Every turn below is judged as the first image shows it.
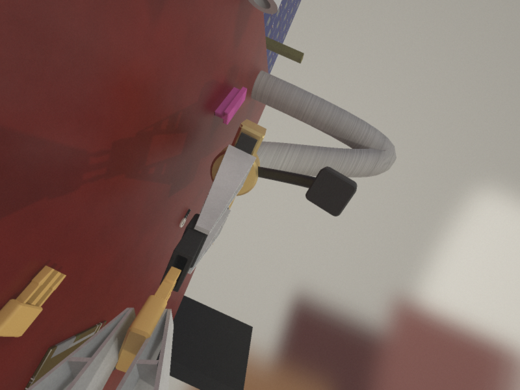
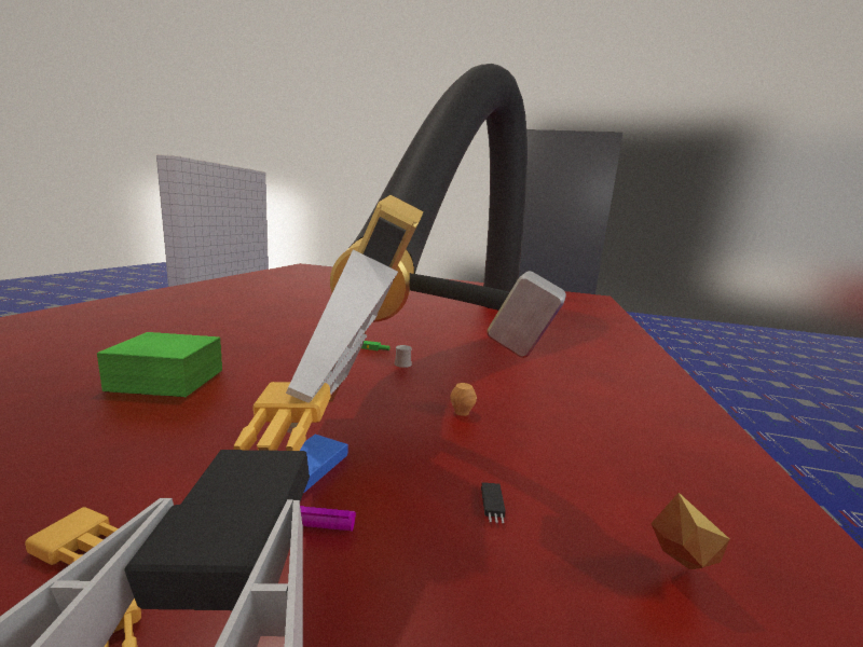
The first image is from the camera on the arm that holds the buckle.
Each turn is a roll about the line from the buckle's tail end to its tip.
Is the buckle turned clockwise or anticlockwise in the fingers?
Clockwise
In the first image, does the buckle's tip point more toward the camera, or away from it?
Away
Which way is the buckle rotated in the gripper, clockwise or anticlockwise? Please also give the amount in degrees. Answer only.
26° clockwise
